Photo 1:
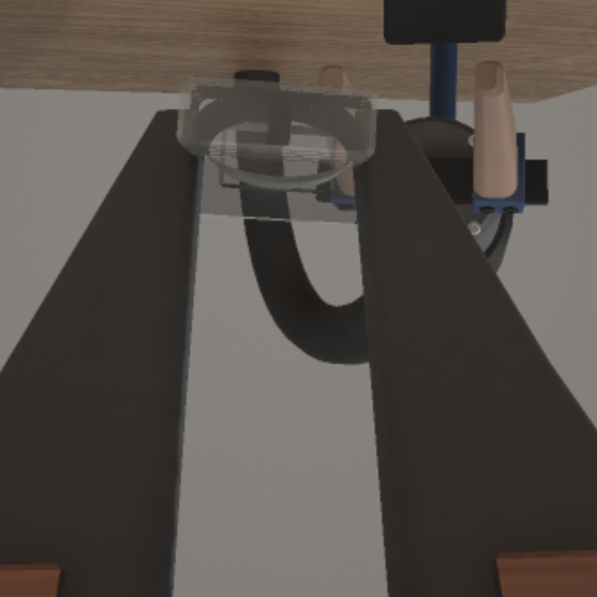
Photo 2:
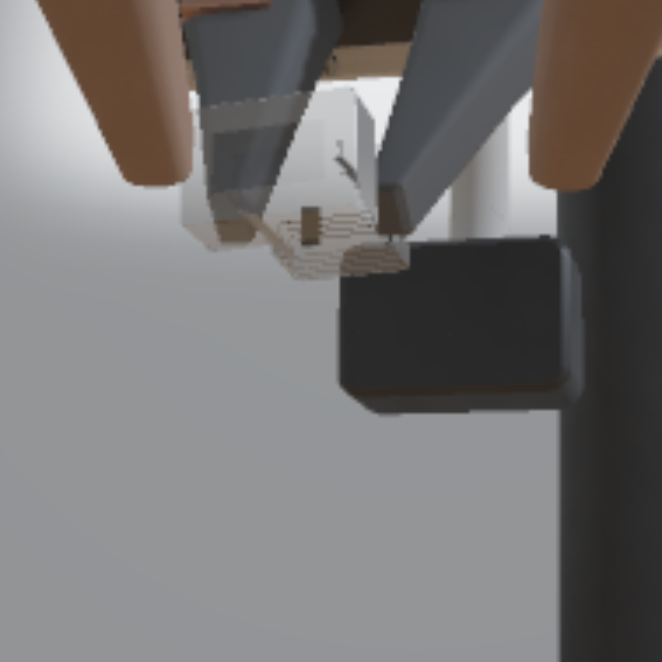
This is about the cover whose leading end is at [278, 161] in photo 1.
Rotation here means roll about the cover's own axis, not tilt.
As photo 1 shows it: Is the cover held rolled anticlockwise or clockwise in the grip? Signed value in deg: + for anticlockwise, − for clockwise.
-4
